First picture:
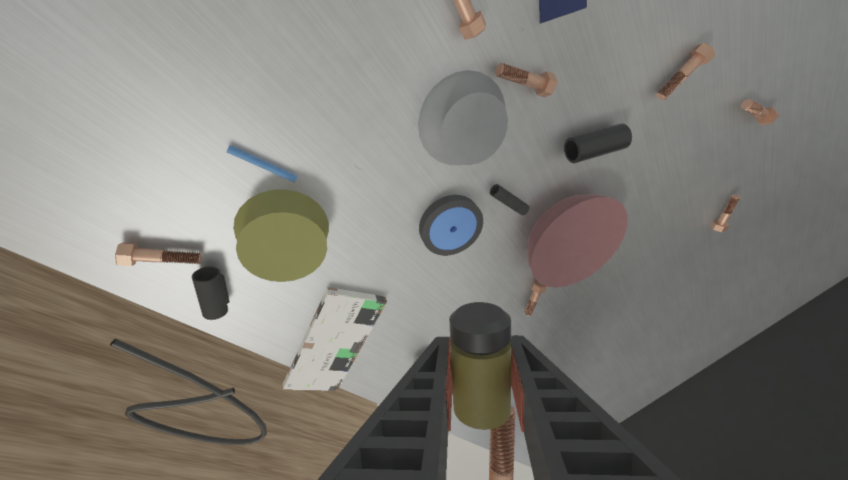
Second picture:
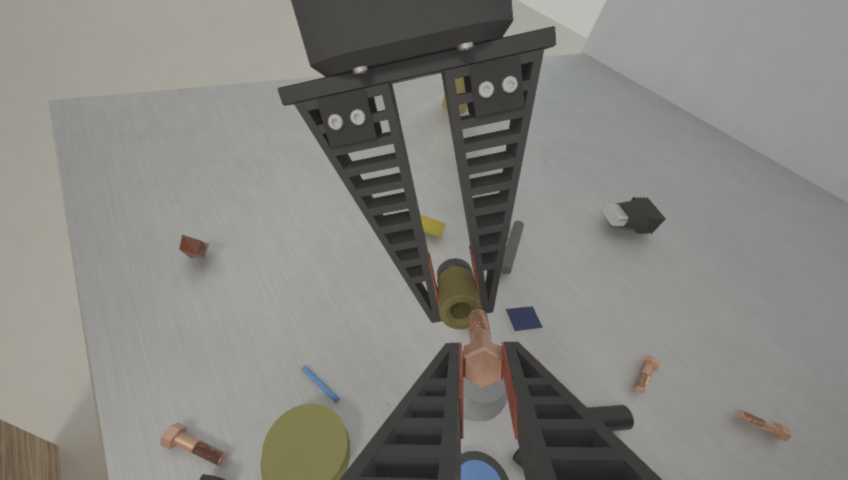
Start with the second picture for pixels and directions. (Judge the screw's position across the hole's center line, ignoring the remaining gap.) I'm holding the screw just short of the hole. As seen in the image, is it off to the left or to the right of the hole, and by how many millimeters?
To the right, 6.8 mm
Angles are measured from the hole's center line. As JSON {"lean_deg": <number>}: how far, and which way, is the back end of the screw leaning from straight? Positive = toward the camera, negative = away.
{"lean_deg": 16.7}
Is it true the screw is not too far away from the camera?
No
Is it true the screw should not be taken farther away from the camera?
Yes
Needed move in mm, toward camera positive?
2.5 mm
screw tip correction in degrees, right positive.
-3.4
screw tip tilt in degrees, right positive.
3.4
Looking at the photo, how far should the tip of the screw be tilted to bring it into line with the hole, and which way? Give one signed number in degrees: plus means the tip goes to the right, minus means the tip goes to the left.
-3.4°
